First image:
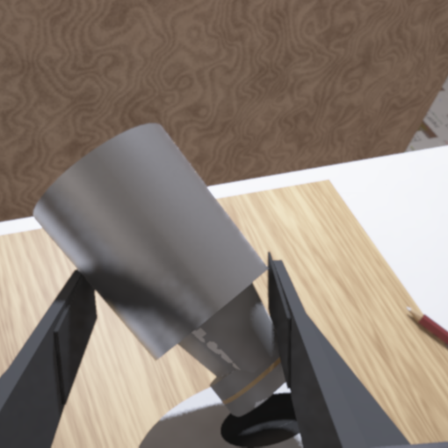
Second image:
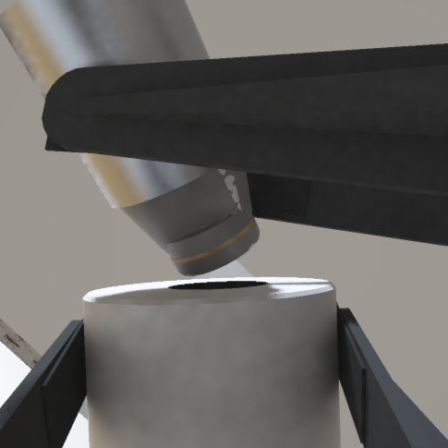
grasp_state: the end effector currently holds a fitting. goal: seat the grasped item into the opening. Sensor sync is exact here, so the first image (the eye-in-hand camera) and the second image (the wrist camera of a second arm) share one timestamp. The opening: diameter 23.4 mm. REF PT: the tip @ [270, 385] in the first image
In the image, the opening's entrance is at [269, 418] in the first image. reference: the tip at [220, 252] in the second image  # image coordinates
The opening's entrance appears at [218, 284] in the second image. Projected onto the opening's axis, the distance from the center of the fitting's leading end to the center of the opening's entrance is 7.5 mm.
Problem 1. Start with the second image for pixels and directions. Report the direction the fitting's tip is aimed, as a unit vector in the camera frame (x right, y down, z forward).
[0.39, 0.85, 0.35]
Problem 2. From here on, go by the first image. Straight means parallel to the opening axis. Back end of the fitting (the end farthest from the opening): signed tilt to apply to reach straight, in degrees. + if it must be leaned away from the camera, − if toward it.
-16°
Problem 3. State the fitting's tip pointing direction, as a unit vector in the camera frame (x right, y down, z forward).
[0.63, 0.77, -0.05]
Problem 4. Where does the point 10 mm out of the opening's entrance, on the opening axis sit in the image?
[259, 379]
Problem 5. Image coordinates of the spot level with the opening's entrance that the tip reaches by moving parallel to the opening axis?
[278, 414]
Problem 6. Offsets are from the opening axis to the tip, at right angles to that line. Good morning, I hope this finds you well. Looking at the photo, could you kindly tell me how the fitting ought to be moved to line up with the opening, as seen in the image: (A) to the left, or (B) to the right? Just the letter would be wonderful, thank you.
A
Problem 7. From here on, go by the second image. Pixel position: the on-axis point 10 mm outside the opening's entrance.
[217, 242]
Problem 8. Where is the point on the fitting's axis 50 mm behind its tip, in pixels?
[115, 50]
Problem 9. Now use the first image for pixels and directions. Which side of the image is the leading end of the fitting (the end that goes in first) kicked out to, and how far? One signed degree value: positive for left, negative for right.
-25°
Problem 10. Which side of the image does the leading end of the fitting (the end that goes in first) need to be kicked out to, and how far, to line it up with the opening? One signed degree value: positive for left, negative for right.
25°
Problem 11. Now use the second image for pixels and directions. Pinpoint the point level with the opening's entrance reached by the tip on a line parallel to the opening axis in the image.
[221, 284]
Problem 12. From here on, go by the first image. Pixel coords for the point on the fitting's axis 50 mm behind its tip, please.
[137, 219]
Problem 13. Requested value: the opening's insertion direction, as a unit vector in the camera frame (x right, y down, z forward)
[0.22, 0.96, 0.18]
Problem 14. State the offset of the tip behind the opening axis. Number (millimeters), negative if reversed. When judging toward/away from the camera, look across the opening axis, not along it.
0.4
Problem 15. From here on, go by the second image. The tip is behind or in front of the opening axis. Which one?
behind
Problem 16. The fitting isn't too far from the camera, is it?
Yes, it is.
